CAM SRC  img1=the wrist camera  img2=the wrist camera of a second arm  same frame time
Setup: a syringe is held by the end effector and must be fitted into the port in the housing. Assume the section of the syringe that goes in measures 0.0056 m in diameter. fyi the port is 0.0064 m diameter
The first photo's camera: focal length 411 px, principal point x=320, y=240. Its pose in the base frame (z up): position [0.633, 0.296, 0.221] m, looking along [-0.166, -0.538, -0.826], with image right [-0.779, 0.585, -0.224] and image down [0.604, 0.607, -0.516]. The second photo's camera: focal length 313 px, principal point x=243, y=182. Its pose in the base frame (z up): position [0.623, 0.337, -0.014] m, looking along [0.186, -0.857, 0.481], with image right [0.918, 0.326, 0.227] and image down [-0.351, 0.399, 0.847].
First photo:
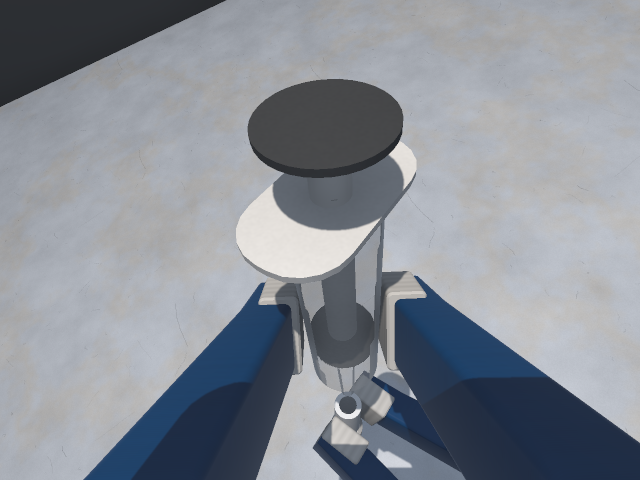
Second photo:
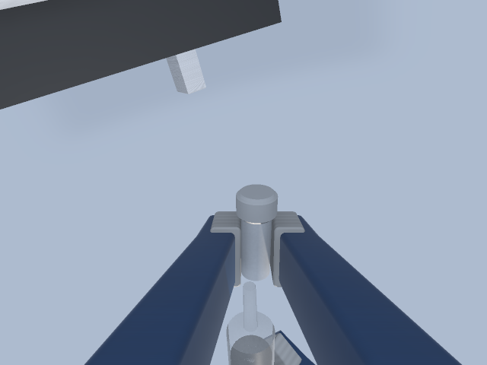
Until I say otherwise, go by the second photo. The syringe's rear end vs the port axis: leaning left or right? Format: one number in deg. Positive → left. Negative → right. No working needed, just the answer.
-1
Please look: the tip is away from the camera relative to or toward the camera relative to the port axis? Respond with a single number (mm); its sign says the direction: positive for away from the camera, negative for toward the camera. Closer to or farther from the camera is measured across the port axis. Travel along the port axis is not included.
1.4
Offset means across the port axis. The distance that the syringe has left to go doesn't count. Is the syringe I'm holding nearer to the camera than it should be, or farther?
It's farther than it should be.
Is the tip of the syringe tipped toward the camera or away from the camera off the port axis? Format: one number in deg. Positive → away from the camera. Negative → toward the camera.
-3
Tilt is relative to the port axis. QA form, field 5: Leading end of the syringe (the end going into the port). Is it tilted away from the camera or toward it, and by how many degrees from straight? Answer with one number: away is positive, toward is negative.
-3°
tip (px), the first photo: x=347, y=389
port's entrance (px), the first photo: x=347, y=405
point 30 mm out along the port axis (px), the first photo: x=350, y=371
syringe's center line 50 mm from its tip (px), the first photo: x=341, y=317
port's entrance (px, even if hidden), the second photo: x=255, y=270
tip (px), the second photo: x=249, y=286
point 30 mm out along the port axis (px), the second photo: x=254, y=331
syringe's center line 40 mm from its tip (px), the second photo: x=251, y=355
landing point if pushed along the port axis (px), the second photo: x=249, y=268
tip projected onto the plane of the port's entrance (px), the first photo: x=347, y=398
